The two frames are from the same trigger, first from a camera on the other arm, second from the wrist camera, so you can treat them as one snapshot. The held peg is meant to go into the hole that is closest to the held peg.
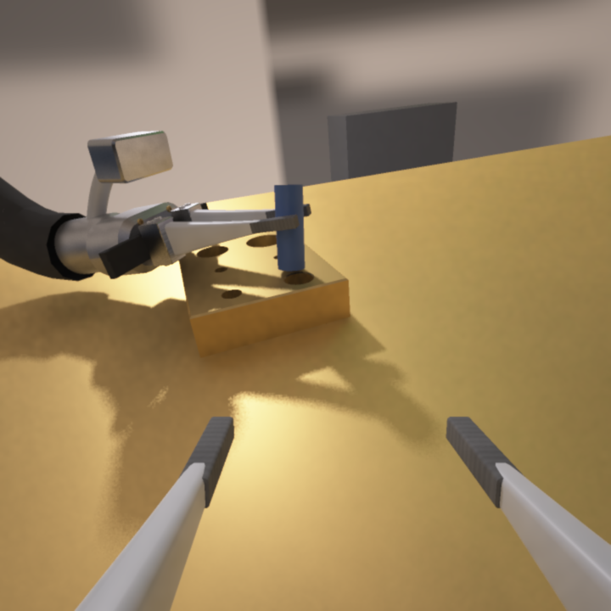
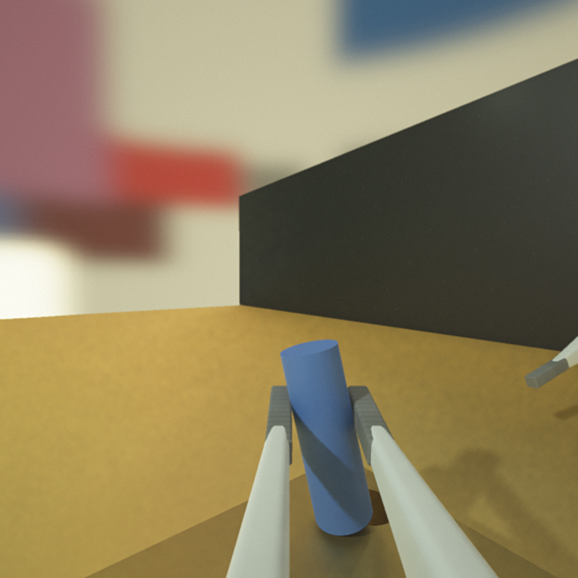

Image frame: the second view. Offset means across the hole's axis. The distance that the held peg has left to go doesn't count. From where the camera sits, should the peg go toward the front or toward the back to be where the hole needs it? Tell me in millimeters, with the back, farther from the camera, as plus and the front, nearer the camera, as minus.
+10.0 mm
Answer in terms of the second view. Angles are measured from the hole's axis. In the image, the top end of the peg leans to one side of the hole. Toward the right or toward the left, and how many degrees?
Toward the left, 12°
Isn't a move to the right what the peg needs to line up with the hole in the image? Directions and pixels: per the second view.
Yes
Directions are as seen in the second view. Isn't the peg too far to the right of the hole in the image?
No
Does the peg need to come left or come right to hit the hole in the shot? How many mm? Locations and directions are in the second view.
Right, 7.6 mm
